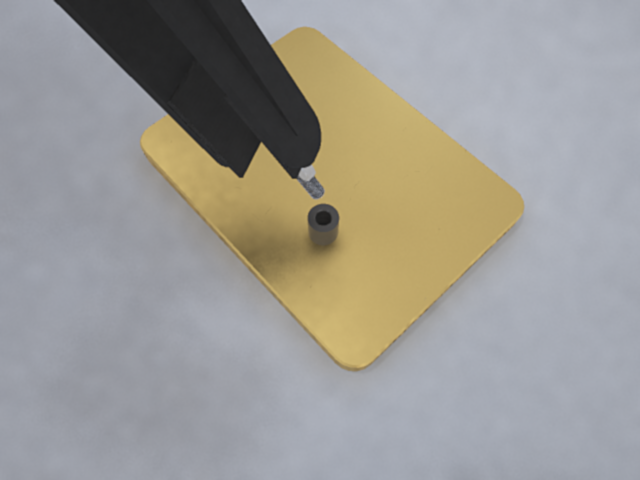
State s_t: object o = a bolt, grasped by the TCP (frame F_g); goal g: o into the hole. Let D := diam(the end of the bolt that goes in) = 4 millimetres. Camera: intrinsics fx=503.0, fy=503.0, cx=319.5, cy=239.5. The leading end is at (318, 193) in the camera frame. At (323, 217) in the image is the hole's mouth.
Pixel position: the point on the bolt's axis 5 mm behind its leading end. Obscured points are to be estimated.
(308, 181)
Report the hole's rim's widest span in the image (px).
17
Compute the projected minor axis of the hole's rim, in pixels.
15
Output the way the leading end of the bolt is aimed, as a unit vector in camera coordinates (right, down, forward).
[0.46, 0.51, 0.72]
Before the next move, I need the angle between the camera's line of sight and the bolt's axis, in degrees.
47.7
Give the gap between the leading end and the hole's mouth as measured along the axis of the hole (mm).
7
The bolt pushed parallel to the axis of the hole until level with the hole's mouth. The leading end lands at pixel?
(318, 206)
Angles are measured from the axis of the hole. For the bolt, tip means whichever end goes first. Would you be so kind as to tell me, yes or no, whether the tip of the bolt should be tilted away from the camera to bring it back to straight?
Yes
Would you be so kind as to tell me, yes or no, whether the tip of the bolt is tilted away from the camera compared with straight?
No
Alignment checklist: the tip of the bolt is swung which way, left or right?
right
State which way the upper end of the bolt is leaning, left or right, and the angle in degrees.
Left, 27.5 degrees
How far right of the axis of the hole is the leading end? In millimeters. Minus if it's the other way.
-1
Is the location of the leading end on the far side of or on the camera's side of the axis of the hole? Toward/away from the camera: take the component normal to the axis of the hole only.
far side
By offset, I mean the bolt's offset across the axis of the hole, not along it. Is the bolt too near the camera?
No
